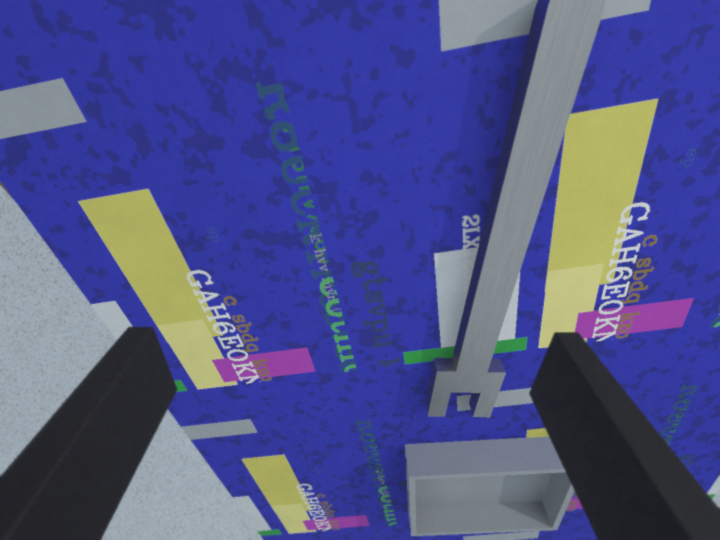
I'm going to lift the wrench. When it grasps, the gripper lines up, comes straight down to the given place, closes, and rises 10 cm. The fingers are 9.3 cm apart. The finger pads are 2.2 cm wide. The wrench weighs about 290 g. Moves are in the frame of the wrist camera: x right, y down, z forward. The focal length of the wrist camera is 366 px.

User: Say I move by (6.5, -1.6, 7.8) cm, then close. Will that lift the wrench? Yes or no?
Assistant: Yes

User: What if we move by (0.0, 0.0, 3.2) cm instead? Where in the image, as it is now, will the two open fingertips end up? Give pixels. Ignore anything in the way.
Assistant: (216, 337) and (493, 340)

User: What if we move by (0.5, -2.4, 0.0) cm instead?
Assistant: (184, 264) and (558, 270)

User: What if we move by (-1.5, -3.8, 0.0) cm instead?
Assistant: (105, 205) and (480, 211)

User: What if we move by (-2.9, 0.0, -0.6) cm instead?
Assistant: (26, 367) and (430, 372)

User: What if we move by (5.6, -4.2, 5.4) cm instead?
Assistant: (380, 219) and (615, 223)

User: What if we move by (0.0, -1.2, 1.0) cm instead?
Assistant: (185, 307) and (523, 312)

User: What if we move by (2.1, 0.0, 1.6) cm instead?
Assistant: (268, 347) and (587, 351)

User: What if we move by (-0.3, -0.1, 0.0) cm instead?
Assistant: (153, 357) and (527, 362)
